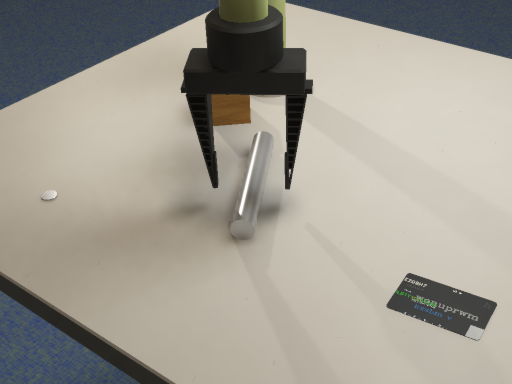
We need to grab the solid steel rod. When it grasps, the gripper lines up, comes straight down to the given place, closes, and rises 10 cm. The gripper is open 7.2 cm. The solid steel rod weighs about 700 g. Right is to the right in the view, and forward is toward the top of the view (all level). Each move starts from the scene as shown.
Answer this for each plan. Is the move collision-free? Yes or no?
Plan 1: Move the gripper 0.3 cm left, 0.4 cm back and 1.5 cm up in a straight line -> Yes
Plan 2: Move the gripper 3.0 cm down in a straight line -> No
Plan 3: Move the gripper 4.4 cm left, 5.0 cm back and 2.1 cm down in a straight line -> No
